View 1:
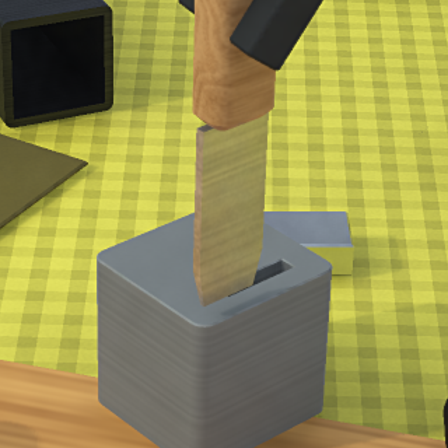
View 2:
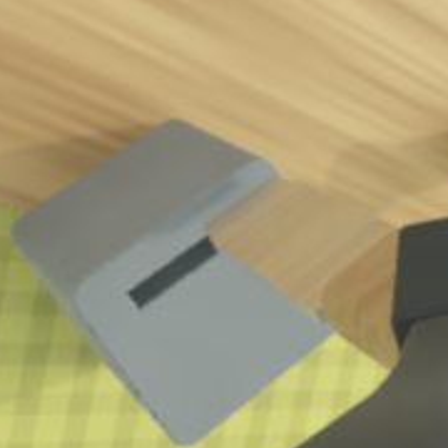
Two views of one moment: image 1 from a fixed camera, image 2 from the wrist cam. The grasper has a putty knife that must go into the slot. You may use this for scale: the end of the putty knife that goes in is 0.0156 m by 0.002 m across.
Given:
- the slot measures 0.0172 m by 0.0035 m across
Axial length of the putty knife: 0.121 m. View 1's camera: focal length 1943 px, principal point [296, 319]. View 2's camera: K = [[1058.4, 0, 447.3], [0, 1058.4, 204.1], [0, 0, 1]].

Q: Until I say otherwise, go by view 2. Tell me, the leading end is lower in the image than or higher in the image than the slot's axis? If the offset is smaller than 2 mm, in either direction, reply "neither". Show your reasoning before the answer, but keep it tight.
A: Leading end at [238, 204], slot at [181, 266]
Gap along the axis ≈ 2.7 mm
Pushed straight in, it lands at [230, 199]
Its miss has a component of 57.1 px toward the top of the picture
Scale that way ≈ 6.35 px/mm
Offset = 57.1 / 6.35 = 9.0 mm
So: higher
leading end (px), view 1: [226, 294]
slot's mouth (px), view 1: [255, 277]
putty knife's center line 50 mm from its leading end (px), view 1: [235, 57]
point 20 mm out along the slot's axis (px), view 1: [259, 188]
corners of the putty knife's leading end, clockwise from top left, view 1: [200, 304], [249, 282], [252, 284], [203, 306]
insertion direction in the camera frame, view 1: [-0.05, 0.83, 0.55]
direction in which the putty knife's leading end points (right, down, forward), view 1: [-0.05, 0.83, 0.56]
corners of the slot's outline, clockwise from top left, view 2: [127, 293], [223, 224], [234, 242], [139, 310]
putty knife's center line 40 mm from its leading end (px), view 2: [378, 284]
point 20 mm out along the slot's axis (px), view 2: [238, 309]
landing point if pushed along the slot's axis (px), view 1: [226, 306]
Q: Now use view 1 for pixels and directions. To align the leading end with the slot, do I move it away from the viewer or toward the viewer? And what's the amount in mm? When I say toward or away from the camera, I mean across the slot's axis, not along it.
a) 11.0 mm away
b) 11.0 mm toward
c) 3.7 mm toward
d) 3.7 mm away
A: a
